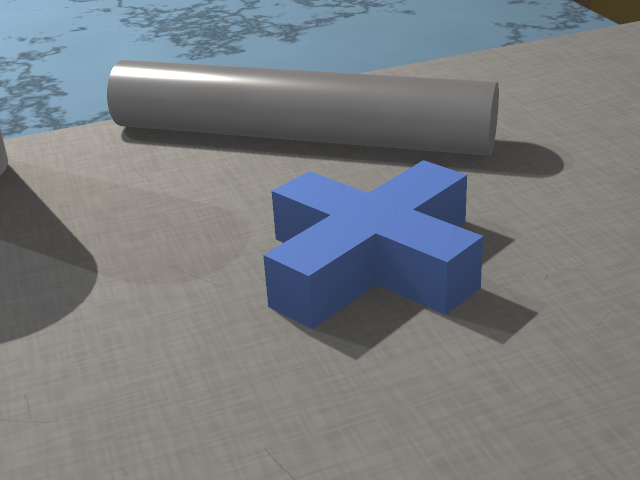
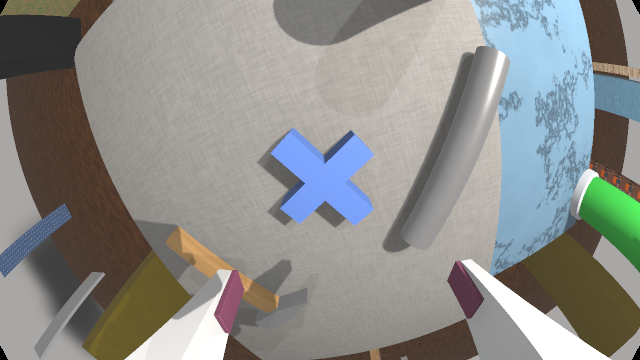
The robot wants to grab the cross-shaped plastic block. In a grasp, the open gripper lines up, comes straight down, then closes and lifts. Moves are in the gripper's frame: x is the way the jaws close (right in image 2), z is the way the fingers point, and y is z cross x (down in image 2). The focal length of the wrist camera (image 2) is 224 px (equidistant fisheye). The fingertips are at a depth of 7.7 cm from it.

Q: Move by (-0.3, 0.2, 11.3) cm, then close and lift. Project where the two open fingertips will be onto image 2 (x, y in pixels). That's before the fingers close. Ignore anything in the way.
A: (279, 177) and (381, 175)

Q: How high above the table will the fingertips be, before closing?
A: 0.6 cm

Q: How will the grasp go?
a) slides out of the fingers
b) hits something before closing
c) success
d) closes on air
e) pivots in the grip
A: c

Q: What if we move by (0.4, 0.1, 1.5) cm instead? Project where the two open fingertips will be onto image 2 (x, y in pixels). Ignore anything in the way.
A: (260, 256) and (444, 248)
